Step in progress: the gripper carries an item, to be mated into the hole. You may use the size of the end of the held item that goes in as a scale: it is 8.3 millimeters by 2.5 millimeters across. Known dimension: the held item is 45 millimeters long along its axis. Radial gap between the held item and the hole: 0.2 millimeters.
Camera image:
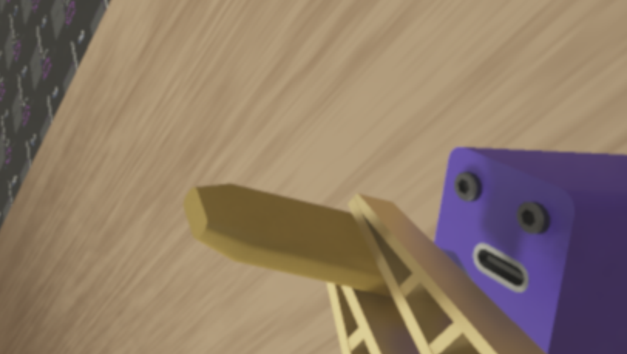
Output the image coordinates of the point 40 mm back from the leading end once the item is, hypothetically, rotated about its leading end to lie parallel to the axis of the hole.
[211, 269]
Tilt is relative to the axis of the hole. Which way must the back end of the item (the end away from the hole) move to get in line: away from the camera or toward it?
Away from the camera
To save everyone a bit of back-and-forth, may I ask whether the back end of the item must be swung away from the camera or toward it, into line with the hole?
Away
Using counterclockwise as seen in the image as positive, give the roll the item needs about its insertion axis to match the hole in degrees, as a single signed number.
27
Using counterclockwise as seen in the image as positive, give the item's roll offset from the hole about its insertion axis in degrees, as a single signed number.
-27
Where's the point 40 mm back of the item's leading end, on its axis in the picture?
[223, 219]
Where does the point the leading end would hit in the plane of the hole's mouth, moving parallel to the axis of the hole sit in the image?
[491, 275]
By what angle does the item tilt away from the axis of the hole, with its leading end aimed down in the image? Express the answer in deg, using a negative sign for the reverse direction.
10
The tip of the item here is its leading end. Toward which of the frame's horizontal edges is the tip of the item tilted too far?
Toward the bottom edge
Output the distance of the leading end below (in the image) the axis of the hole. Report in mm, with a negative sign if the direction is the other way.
1
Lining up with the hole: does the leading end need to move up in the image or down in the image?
Up
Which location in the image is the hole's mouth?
[500, 267]
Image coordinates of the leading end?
[462, 275]
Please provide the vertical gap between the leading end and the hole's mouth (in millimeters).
5 mm
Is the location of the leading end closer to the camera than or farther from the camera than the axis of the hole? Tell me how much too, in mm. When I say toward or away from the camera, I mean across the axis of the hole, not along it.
Farther, 2 mm
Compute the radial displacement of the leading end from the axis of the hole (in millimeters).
2 mm
